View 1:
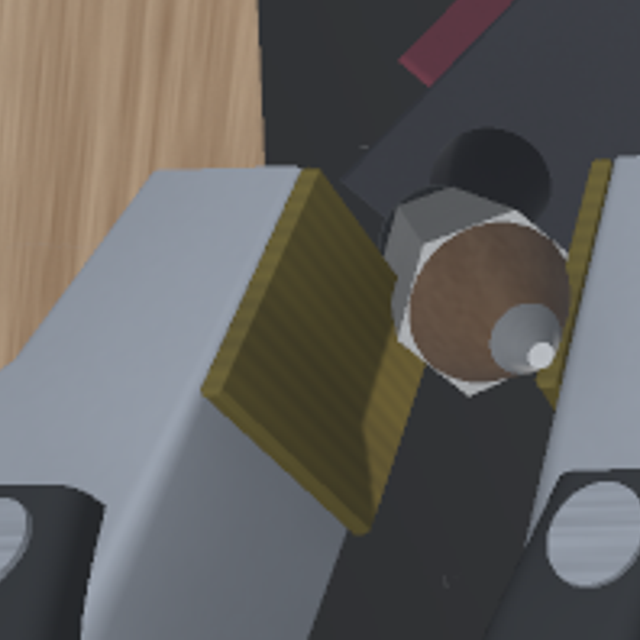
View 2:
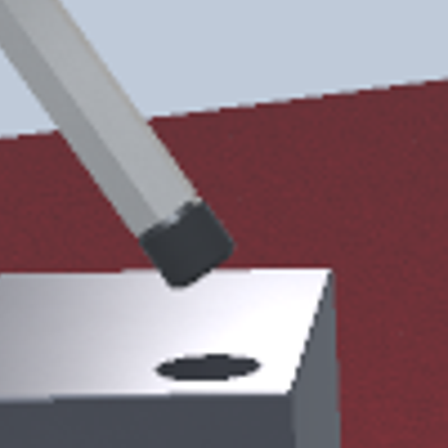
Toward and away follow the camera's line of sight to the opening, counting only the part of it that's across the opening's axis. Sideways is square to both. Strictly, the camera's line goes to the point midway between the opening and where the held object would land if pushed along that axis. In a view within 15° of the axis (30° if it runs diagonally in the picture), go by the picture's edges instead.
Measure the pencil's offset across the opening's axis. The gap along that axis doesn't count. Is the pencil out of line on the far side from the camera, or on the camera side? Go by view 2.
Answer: On the camera side, 1.3 mm.
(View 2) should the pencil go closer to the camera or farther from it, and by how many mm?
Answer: farther from the camera, 1.3 mm
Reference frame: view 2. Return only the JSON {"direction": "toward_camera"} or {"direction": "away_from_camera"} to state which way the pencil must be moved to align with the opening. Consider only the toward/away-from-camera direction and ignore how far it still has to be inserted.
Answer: {"direction": "away_from_camera"}
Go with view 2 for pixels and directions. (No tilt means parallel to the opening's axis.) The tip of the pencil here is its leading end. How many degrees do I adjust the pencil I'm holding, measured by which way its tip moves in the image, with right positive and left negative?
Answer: -32.3°
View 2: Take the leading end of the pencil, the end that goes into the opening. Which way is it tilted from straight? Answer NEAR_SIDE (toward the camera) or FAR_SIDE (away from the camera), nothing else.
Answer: NEAR_SIDE
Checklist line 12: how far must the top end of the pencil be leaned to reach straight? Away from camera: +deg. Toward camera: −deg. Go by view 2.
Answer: -7.2°
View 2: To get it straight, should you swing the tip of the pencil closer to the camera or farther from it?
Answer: farther
